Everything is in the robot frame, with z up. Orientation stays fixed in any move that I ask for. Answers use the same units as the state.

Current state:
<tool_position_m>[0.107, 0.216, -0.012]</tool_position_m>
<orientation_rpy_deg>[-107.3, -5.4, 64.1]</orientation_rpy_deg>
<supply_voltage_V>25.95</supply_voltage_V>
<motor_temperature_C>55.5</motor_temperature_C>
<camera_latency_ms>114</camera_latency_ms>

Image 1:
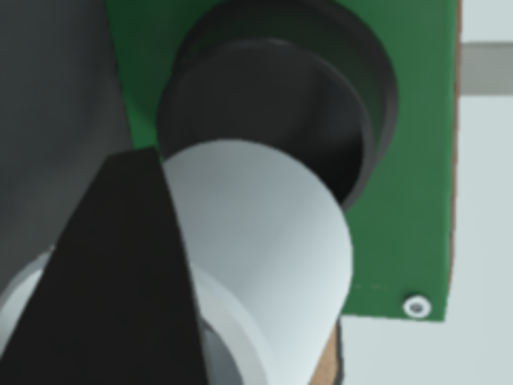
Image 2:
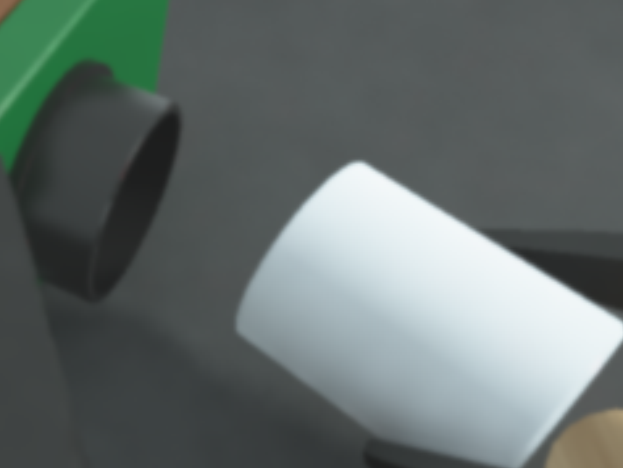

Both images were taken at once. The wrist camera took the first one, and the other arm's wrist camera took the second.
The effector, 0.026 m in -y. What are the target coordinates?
[0.107, 0.190, -0.012]
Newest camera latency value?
114 ms
